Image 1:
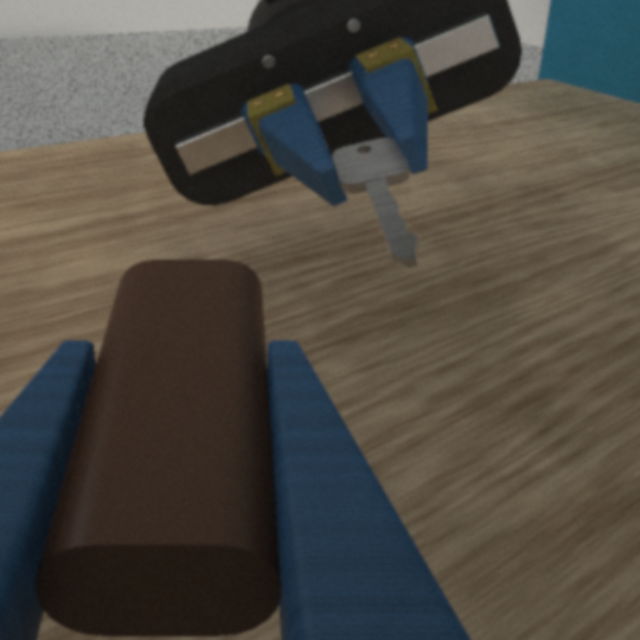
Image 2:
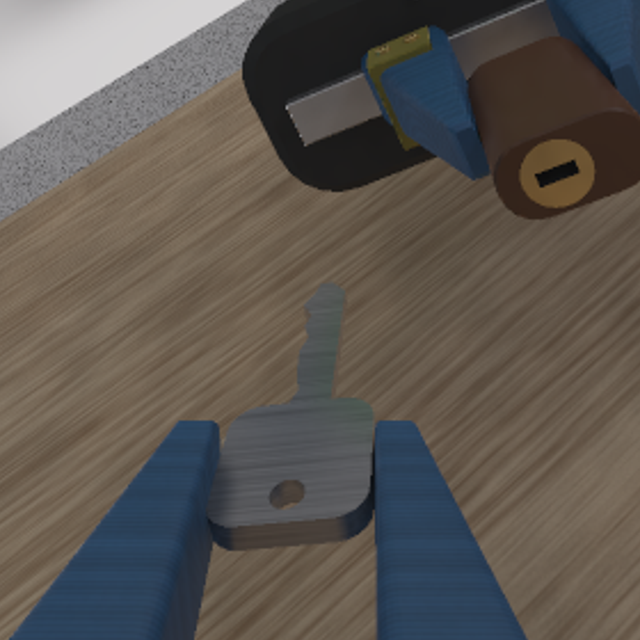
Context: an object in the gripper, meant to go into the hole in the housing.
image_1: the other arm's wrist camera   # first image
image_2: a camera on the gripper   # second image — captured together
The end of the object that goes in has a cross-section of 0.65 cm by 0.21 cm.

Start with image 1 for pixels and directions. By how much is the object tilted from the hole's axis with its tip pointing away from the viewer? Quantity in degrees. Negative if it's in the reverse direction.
2

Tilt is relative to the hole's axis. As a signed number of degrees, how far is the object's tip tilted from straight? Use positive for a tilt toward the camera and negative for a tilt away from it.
-2°

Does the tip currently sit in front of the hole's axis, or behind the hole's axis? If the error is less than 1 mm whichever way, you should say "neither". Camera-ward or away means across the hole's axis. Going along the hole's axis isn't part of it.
Behind

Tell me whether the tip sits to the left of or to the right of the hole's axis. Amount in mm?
Right, 41 mm

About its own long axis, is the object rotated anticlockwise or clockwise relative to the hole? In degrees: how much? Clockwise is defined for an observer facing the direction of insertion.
Clockwise, 15 degrees

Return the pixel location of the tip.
(412, 262)

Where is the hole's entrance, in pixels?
(206, 292)

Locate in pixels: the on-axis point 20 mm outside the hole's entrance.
(211, 228)

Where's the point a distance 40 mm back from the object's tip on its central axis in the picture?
(368, 160)

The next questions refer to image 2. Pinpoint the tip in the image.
(328, 288)

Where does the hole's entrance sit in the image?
(557, 173)

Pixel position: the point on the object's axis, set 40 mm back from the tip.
(294, 480)

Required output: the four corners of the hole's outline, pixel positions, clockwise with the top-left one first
(534, 174), (574, 159), (580, 172), (540, 188)

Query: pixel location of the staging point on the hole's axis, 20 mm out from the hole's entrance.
(586, 233)

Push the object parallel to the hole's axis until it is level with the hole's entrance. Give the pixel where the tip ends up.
(332, 260)

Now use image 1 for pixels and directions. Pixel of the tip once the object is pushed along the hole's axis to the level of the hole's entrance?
(425, 293)

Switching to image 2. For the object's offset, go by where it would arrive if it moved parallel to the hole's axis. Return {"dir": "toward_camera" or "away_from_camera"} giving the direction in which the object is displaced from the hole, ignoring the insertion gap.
{"dir": "away_from_camera"}

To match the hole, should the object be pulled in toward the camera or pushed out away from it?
Pulled in
